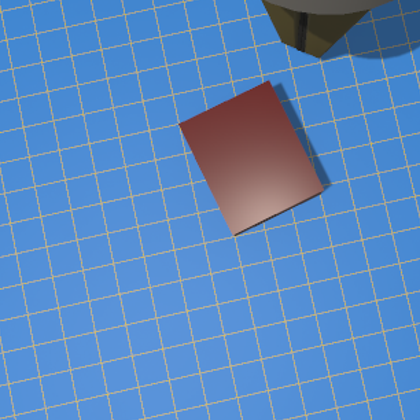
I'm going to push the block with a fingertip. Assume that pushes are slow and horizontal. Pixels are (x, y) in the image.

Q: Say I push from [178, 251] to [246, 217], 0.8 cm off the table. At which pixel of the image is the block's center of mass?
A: [252, 160]

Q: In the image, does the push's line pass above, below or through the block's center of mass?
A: Below it

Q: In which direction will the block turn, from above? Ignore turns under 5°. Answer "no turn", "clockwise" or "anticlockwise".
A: anticlockwise
